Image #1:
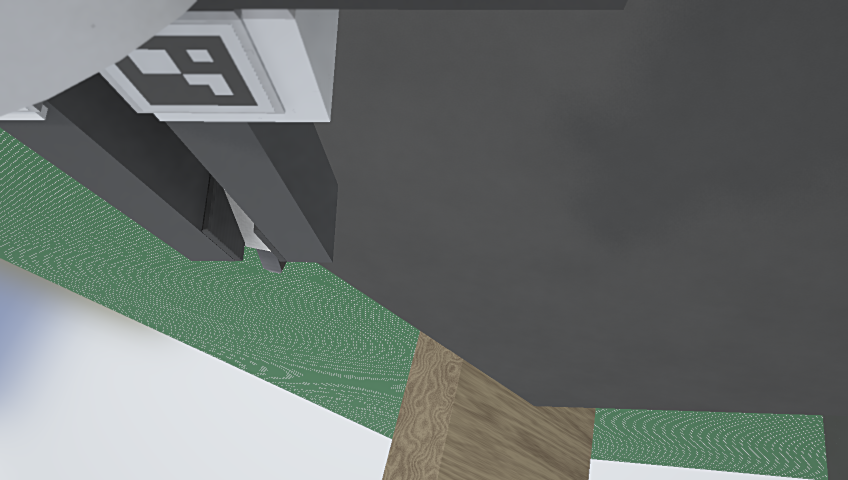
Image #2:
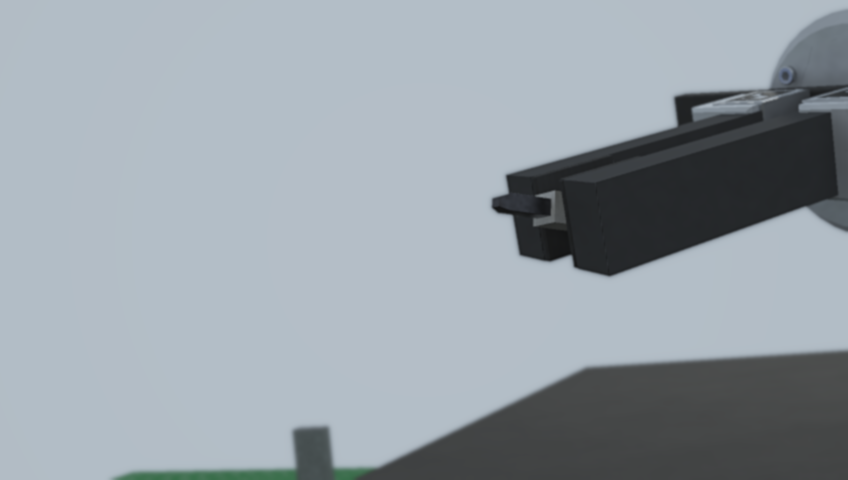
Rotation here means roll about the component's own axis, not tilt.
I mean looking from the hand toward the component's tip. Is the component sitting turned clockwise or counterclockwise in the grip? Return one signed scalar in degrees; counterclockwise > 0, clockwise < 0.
-12.4
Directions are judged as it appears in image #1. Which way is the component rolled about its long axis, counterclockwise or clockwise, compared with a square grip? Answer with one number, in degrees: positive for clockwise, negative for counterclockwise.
+12.4
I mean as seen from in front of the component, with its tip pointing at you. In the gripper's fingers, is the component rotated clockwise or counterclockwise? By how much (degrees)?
Counterclockwise, 12.4 degrees
